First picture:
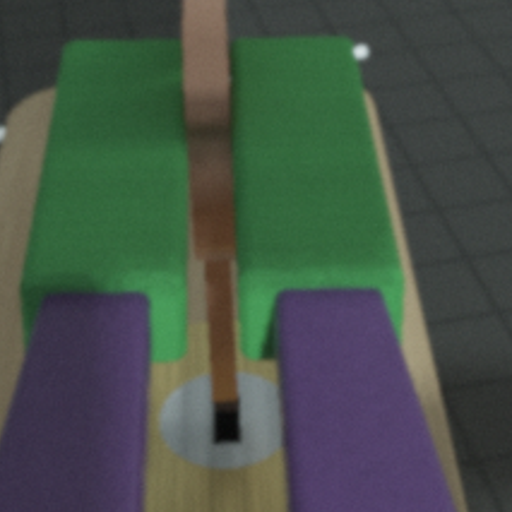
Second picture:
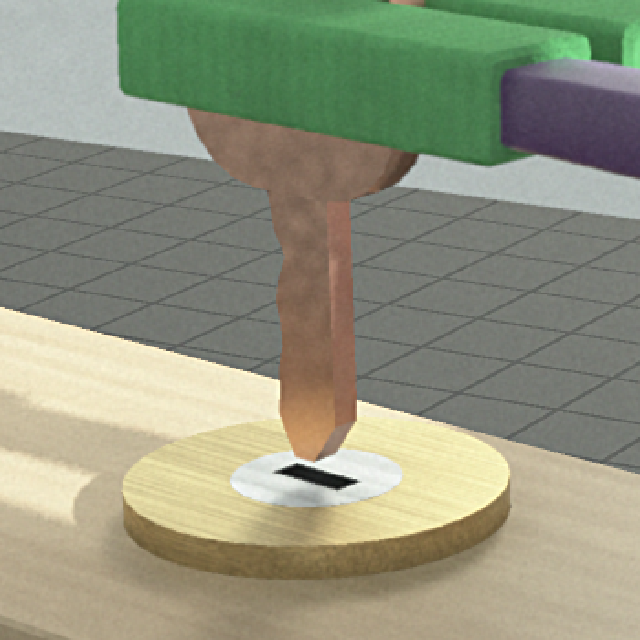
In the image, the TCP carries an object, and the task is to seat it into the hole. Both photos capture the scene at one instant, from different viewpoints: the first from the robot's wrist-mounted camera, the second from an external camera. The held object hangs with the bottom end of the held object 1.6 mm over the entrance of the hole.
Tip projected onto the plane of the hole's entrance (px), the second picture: (316, 477)
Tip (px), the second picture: (315, 455)

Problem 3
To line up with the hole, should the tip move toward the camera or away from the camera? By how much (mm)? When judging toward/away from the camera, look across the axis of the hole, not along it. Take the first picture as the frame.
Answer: Toward, 0.1 mm
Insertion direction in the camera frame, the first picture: [0.05, 0.93, 0.38]
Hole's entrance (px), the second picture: (317, 477)
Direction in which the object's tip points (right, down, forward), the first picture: [0.04, 0.93, 0.37]
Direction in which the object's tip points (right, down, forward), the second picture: [0.00, 0.95, 0.30]
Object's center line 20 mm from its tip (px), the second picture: (305, 180)

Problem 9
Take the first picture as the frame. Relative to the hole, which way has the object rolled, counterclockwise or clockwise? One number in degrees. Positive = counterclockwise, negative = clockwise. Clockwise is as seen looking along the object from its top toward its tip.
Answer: 0

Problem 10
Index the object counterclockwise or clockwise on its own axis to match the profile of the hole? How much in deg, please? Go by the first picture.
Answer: 0°
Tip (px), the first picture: (225, 403)
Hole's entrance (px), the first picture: (226, 418)
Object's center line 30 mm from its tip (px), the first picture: (209, 110)
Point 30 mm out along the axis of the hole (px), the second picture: (302, 60)
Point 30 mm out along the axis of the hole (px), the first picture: (210, 128)
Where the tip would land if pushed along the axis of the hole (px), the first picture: (226, 417)
